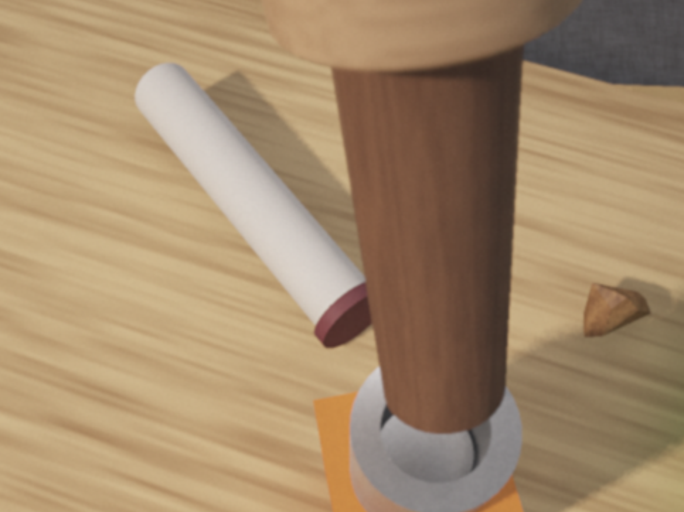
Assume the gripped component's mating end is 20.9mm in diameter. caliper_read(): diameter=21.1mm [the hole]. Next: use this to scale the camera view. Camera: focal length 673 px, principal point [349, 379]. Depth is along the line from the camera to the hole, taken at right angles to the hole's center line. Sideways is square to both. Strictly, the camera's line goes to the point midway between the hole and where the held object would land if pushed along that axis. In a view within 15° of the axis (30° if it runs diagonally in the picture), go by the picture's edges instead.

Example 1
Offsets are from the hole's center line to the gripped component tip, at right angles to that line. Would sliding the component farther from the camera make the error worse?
Yes
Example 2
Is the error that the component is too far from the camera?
Yes
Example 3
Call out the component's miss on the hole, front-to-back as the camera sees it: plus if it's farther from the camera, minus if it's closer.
+3 mm
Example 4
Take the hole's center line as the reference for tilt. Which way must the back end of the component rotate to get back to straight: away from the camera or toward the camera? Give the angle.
Toward the camera, 16°
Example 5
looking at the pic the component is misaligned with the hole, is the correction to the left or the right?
to the right
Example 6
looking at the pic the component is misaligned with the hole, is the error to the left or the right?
to the left
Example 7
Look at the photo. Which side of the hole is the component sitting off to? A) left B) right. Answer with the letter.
A
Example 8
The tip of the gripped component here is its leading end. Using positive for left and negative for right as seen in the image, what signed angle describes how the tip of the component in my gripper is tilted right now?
-16°
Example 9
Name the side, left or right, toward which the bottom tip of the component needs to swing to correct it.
left
